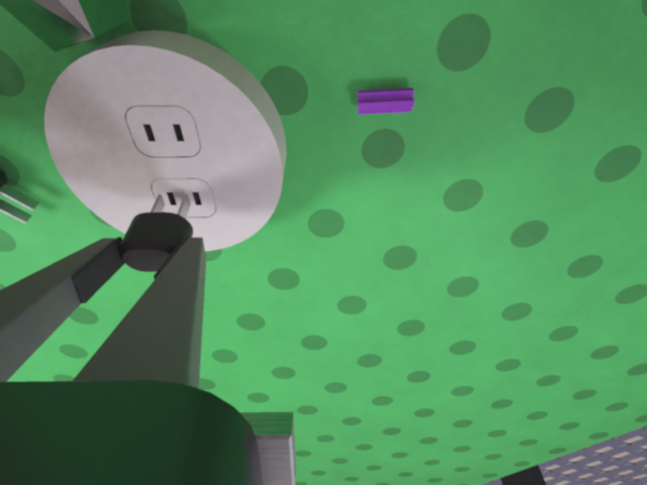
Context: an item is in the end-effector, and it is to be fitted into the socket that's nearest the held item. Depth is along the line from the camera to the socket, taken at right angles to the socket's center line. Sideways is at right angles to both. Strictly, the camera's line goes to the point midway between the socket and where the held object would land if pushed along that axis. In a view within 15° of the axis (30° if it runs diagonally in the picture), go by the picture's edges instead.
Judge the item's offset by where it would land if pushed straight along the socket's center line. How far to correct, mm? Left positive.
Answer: -4 mm

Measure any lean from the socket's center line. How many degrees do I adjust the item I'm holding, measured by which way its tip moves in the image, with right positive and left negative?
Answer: 3°

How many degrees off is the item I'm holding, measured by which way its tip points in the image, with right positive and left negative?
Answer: -3°

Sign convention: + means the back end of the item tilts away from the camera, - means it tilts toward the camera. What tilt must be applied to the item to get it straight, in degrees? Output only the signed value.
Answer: -3

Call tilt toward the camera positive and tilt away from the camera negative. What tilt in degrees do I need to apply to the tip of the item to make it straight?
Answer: -3°

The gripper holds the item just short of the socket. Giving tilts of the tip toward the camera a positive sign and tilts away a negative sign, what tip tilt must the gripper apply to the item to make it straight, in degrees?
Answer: -3°
